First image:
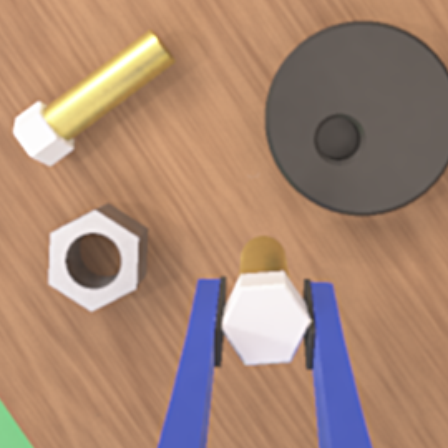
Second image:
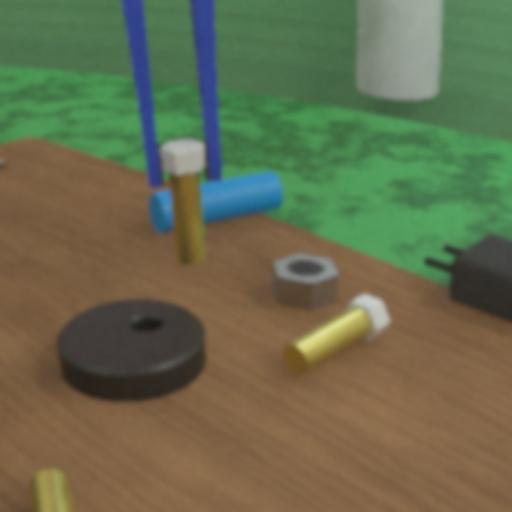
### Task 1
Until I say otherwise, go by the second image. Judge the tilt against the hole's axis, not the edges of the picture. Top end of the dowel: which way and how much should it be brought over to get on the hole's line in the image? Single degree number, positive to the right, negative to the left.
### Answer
2°
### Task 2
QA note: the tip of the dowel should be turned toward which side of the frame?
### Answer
Left
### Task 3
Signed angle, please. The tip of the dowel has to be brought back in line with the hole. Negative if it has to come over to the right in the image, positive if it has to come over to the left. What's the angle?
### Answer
2°
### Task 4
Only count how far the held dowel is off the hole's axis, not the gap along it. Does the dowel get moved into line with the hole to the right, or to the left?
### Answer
left
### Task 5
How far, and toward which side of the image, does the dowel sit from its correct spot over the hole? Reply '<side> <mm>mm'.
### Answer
right 18.8mm
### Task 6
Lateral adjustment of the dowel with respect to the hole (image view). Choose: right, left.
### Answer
Left
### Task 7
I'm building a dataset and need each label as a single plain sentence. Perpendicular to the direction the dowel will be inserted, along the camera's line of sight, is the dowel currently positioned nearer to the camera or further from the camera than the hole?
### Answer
It is positioned further from the camera.
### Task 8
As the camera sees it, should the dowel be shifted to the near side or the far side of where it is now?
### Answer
the near side
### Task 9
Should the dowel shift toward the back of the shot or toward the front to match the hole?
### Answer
Toward the front
